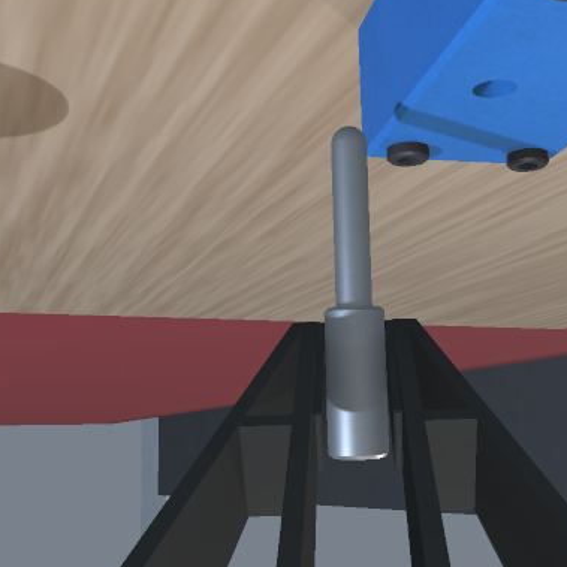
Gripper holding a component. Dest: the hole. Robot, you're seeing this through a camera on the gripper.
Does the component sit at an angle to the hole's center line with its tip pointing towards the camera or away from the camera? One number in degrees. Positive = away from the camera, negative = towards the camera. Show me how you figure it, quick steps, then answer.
Tip at x=348, y=126
30 mm back along its center line: x=355, y=361
If it were straight, that would be at x=356, y=360
The difference has a component of 3.3 px away from the camera
At about 1.06 px/mm, that's 3.3 / 1.06 = 3.1 mm
Its tail end leans asin(3.1 / 30) = 6° that way, so its tip points towards the camera
Answer: -6

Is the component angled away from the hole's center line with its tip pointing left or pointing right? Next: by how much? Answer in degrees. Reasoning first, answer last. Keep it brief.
Tip at x=348, y=126
30 mm back along its center line: x=355, y=361
If it were straight, that would be at x=356, y=360
The difference has a component of 3.0 px left
At about 8.03 px/mm, that's 3.0 / 8.03 = 0.4 mm
Its tail end leans asin(0.4 / 30) = 1° that way, so its tip points right
Answer: Right, 1°

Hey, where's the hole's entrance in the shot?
x=494, y=89

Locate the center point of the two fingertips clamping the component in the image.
x=355, y=346

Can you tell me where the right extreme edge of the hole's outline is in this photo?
x=517, y=87

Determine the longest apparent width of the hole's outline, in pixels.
46 px

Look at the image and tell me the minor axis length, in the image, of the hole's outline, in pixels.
17 px

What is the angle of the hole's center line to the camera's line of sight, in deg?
68°

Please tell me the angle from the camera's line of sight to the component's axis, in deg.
76°

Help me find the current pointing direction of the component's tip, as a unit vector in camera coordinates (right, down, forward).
[-0.03, -1.00, 0.07]

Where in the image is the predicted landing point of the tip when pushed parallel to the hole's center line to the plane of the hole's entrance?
x=347, y=99
